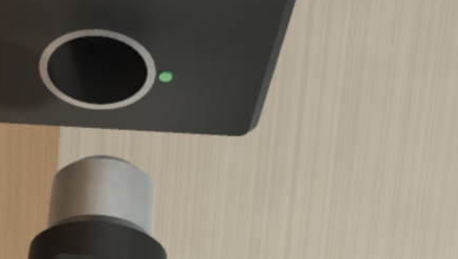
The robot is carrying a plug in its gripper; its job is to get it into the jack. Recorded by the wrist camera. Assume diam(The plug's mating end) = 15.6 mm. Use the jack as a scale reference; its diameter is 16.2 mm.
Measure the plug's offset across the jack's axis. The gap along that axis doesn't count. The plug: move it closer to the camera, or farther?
Closer
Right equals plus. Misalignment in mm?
2.6 mm
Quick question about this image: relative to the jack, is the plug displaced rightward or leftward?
It's displaced rightward.
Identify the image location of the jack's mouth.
[97, 71]
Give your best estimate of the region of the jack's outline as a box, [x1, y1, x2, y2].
[47, 35, 147, 104]
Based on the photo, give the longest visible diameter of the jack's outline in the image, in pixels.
101 px
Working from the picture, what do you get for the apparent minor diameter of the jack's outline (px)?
68 px
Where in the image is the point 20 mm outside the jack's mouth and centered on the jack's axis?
[87, 175]
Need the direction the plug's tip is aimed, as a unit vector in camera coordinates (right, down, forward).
[0.09, -0.83, 0.54]
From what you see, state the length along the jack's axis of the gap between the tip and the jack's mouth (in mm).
16.2 mm
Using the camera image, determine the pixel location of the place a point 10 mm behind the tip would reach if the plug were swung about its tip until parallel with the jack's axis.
[99, 232]
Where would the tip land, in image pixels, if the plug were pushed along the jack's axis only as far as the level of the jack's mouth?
[110, 95]
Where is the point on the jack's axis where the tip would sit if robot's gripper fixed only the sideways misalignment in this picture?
[89, 153]
